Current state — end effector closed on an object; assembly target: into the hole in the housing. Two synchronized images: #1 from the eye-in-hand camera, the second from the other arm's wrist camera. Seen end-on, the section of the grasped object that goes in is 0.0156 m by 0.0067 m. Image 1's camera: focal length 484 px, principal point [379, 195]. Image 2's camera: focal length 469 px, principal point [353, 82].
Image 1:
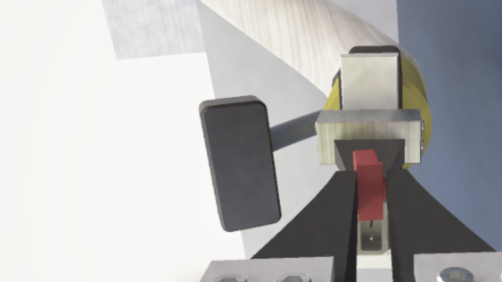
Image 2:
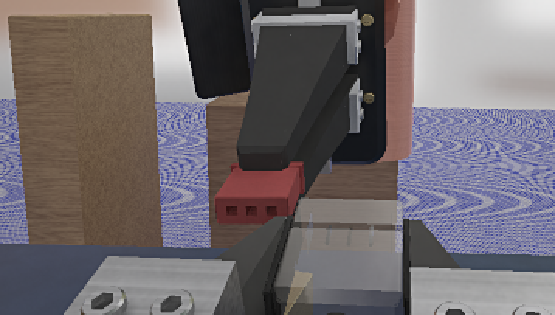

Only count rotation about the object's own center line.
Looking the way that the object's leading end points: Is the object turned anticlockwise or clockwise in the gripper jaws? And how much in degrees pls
anticlockwise, 0.1 deg
